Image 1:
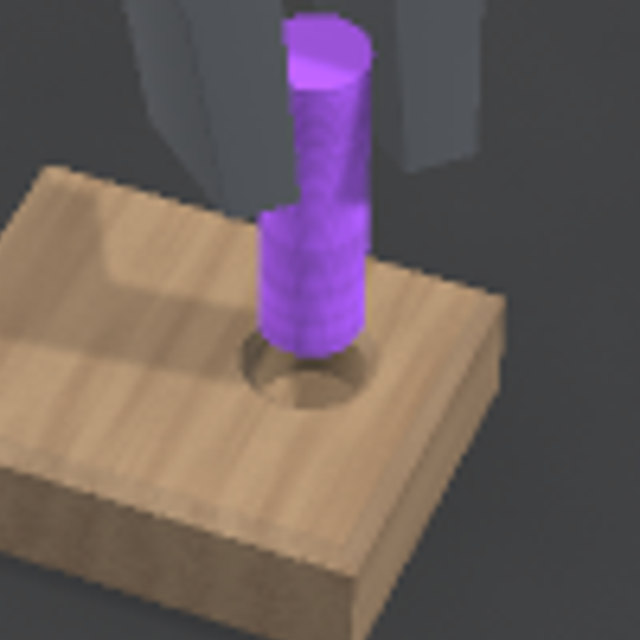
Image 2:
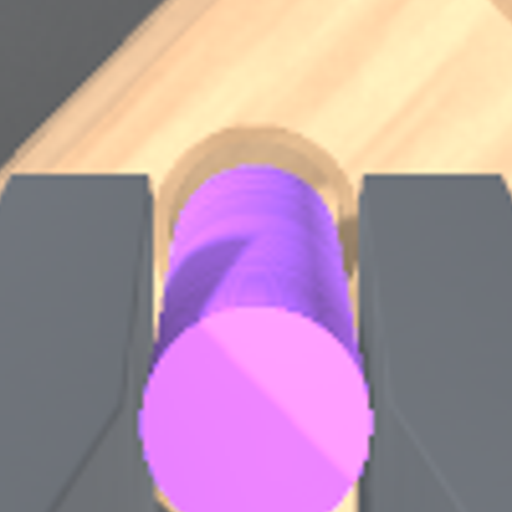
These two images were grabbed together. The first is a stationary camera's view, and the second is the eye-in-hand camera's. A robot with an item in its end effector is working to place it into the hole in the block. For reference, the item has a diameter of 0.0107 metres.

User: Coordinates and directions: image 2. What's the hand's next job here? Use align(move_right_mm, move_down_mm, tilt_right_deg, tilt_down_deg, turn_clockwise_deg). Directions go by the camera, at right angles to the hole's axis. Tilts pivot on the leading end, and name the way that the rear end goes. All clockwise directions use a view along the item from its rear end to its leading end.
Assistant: align(0.0, 0.2, 0, 0, 0)
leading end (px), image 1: (311, 317)
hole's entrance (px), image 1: (309, 359)
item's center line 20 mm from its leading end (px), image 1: (313, 172)
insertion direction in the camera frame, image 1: [0.03, 0.66, 0.75]
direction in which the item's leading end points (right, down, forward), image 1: [0.03, 0.66, 0.75]
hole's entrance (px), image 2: (255, 231)
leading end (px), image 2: (255, 249)
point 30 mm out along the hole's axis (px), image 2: (255, 355)
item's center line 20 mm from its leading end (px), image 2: (255, 333)
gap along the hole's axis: 6.2 mm
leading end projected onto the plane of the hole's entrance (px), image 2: (255, 228)
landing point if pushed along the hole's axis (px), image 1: (310, 360)
